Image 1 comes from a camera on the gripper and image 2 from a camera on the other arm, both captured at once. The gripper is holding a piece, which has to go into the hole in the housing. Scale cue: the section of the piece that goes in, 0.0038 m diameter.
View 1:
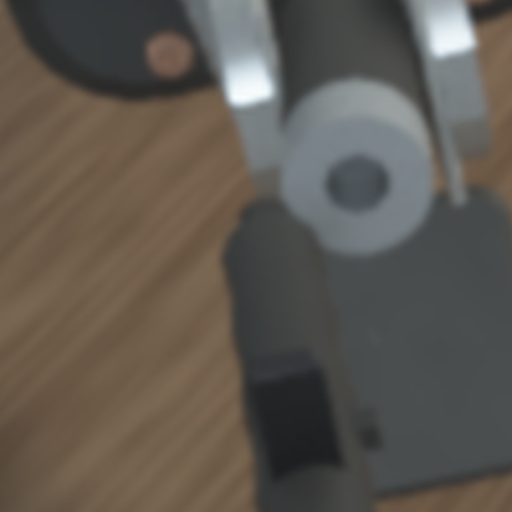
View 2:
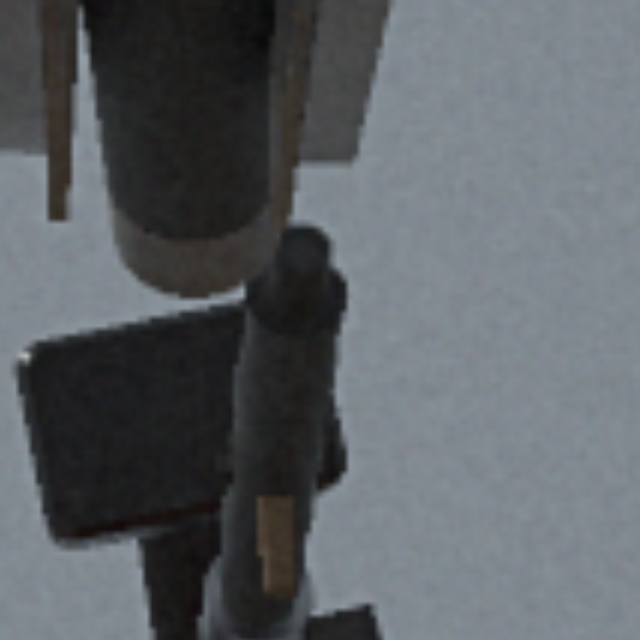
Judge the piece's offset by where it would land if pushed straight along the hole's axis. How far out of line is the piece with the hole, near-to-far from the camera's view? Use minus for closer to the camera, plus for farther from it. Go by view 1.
+1.4 mm
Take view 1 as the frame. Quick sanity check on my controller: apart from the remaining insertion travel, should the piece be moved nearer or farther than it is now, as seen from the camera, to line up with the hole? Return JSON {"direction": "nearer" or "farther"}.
{"direction": "nearer"}
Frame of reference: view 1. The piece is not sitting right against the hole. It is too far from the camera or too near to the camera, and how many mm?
Too far from the camera, by 1.4 mm.
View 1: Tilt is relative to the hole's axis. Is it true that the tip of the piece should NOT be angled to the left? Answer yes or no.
yes
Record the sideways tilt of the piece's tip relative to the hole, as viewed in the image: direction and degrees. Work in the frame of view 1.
Left, 5°
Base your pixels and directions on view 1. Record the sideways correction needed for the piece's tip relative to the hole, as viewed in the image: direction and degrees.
Right, 5°
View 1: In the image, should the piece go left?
No
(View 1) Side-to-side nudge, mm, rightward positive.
6.2 mm
